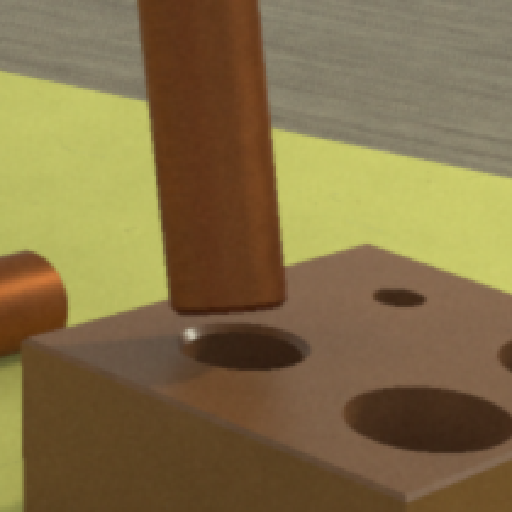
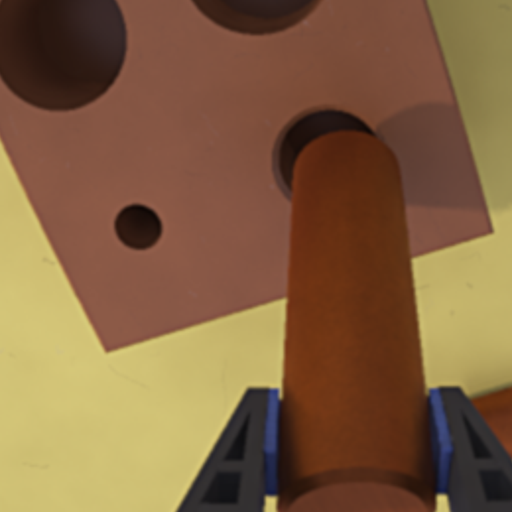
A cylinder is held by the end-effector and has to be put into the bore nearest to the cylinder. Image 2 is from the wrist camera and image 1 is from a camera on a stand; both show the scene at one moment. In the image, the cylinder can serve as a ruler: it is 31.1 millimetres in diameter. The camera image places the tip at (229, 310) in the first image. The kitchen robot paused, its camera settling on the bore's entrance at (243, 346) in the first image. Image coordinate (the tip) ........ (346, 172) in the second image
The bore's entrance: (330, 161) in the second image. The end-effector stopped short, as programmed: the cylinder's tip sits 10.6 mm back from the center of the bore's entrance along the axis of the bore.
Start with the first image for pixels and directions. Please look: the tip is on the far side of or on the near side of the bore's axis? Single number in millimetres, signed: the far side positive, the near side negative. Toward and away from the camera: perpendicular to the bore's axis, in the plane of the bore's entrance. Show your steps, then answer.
The first image: tip at (229, 310), bore at (243, 346)
The second image: tip at (346, 172), bore at (330, 161)
Let g be the gap along the axis, d the offset away from the first image's camera, and s the offset to the right in the first image
s ≈ -4.1 mm
In the first image it looks 9.1 mm out along the axis: 0.94 g + 0.35 d = 9.1
In the second image it looks 3.2 mm out along the axis: 0.29 g + 0.82 d - 0.49 s = 3.2
Solving: g = 10.5 mm, d = -2.3 mm
=> -2.3
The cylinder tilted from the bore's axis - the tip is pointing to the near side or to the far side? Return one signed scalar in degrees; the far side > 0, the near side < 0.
-16
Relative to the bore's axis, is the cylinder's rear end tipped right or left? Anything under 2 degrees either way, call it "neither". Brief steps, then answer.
Tip at (229, 310)
50 mm back along its center line: (209, 116)
If it were straight, that would be at (236, 123)
The difference has a component of 27.0 px left
At about 3.95 px/mm, that's 27.0 / 3.95 = 6.8 mm
Its rear end leans asin(6.8 / 50) = 8° that way, so its tip points right
=> Left
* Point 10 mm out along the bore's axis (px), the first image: (245, 310)
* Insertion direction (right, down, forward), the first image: [-0.12, 0.87, 0.48]
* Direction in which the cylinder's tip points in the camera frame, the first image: [0.06, 0.97, 0.25]
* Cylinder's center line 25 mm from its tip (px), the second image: (348, 226)
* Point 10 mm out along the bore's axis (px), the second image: (330, 171)
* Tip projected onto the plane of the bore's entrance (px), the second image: (345, 161)
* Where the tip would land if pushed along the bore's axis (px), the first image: (228, 348)
